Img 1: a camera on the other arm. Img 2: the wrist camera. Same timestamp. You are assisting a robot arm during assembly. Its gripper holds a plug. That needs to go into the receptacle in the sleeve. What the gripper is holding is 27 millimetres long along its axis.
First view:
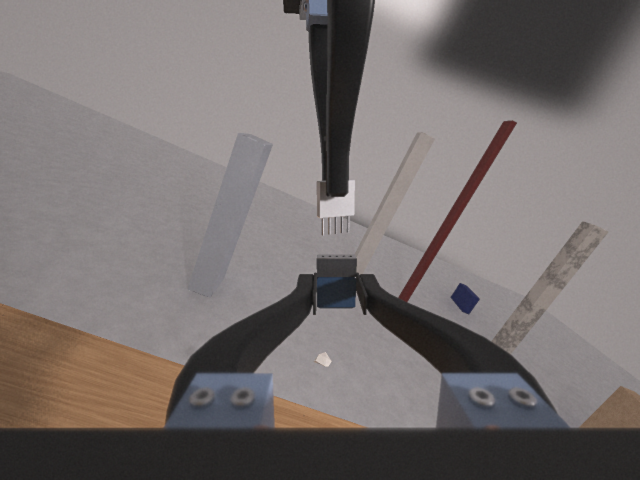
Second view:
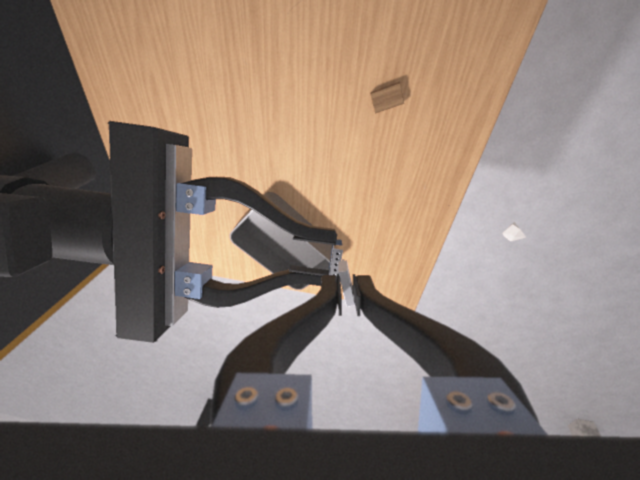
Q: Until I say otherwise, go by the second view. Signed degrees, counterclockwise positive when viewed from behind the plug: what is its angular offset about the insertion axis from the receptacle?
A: +21
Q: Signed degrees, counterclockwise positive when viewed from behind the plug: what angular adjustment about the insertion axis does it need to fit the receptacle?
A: -21
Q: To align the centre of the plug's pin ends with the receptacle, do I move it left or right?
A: left
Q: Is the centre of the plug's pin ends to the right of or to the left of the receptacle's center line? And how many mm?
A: 5 mm right
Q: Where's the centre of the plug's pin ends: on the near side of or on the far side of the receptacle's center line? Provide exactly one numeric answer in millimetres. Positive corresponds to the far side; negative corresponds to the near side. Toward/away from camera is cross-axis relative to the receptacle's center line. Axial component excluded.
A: 1
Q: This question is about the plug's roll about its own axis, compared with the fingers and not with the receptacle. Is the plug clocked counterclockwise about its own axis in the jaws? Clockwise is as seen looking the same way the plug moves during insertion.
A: yes
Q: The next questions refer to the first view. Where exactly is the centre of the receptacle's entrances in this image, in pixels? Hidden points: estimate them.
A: [336, 256]
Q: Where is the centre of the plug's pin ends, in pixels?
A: [335, 233]
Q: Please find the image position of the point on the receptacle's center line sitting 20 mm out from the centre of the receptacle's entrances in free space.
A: [337, 217]
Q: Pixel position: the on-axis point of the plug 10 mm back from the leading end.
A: [335, 214]
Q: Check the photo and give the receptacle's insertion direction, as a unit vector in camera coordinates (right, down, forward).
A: [0.00, 0.97, 0.24]
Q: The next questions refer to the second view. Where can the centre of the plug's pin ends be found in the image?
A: [345, 271]
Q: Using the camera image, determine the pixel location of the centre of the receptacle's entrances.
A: [336, 264]
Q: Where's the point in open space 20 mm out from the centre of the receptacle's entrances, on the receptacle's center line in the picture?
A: [336, 276]
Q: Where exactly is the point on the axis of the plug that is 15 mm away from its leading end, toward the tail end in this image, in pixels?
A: [346, 280]
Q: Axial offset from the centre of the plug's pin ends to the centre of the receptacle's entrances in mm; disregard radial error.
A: 10 mm
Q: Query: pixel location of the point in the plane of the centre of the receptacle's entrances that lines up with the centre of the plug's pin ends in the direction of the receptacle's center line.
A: [345, 265]
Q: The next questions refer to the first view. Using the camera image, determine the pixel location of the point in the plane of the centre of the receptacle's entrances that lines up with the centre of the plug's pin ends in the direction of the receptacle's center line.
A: [335, 253]
